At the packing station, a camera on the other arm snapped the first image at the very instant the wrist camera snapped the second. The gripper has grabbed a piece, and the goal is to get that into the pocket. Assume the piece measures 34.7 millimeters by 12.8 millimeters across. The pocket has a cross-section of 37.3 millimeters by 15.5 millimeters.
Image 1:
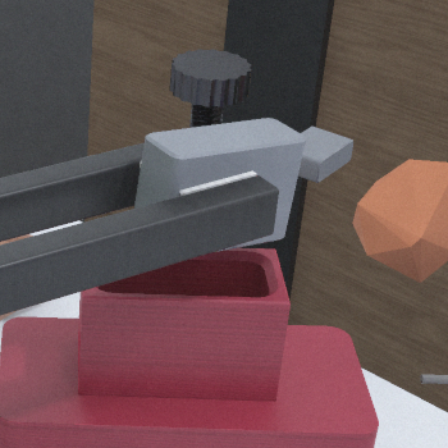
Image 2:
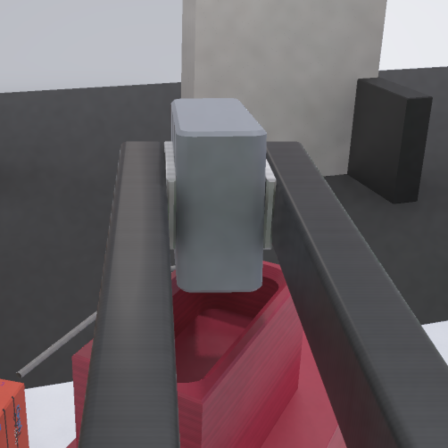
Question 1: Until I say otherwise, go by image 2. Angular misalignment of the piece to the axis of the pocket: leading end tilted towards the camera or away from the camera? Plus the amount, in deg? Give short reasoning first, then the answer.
Leading end at (211, 252)
20 mm back along its center line: (212, 137)
If it were straight, that would be at (215, 140)
The difference has a component of 3.8 px away from the camera
At about 1.82 px/mm, that's 3.8 / 1.82 = 2.1 mm
Its top leans asin(2.1 / 20) = 6° that way, so its leading end points towards the camera
=> 6° towards

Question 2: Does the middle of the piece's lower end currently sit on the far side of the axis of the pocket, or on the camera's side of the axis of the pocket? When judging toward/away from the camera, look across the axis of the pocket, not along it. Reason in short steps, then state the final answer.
Image 2: leading end at (211, 252), pocket at (202, 308)
Image 1: leading end at (207, 238), pocket at (182, 271)
Let g be the gap along the axis, d the offset away from image 2's camera, and s the offset to the right in image 2
s ≈ 1.2 mm
In image 2 it looks 9.5 mm out along the axis: 0.86 g + 0.51 d = 9.5
In image 1 it looks 4.8 mm across the axis (right is positive): 0.84 d + 0.54 s = 4.8
Solving: g = 8.1 mm, d = 4.9 mm
=> far side

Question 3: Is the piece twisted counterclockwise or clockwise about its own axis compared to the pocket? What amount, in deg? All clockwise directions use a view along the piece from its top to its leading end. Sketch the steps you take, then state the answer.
Across its leading end, its midline runs from (177, 252) to (245, 252)
Matched to the pocket, that would run from (181, 246) to (242, 258)
So it's rolled about 31° counterclockwise
=> 31° counterclockwise

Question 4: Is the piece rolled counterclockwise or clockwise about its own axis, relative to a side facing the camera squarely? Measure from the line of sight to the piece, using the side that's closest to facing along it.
counterclockwise

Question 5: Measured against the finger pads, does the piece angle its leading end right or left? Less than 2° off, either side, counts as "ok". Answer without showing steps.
ok

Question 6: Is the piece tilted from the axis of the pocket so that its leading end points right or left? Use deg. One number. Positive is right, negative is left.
1

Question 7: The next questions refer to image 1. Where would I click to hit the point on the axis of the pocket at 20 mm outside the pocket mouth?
(189, 191)

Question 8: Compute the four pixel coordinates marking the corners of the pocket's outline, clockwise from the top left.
(96, 250), (263, 255), (272, 293), (97, 288)

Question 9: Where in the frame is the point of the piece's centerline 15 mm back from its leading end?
(219, 175)

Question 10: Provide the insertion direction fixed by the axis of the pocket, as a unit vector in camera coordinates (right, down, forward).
[-0.01, 0.86, 0.51]

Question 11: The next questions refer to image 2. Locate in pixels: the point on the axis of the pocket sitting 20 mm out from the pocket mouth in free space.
(206, 198)

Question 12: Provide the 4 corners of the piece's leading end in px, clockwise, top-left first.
(174, 222), (234, 222), (259, 291), (181, 292)

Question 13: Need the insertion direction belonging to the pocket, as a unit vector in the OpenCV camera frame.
[0.00, 0.93, 0.37]

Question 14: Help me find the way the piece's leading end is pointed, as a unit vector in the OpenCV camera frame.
[0.01, 0.96, 0.27]

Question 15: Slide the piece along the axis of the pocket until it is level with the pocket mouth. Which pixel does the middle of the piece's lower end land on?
(209, 293)

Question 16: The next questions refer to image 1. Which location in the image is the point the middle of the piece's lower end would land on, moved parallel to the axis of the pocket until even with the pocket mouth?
(204, 269)

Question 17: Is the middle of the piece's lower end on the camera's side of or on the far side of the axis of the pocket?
far side

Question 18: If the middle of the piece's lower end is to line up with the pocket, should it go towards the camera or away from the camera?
towards
